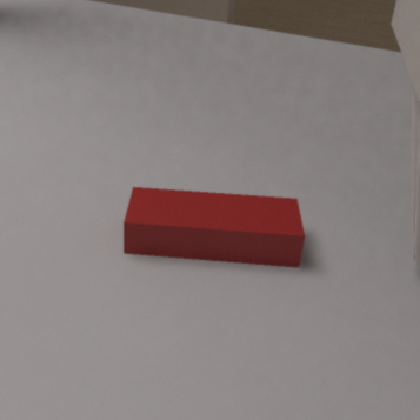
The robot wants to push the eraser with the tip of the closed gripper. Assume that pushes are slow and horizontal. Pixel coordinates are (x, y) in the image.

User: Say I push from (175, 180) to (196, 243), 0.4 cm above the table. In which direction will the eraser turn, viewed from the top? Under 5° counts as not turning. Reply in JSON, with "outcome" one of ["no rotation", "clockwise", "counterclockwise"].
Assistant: {"outcome": "counterclockwise"}
